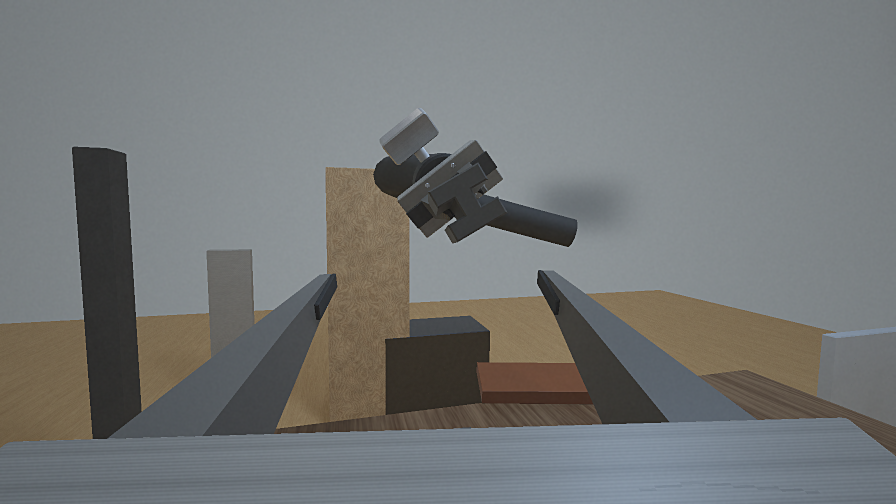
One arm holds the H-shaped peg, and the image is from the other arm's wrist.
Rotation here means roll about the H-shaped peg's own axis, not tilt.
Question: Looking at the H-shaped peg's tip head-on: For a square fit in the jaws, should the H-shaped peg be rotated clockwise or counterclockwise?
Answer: counterclockwise
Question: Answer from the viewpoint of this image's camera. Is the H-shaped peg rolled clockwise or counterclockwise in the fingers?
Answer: clockwise
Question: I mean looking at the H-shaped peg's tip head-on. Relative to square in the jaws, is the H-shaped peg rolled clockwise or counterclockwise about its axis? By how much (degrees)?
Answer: clockwise, 7°
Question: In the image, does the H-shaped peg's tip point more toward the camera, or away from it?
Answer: toward
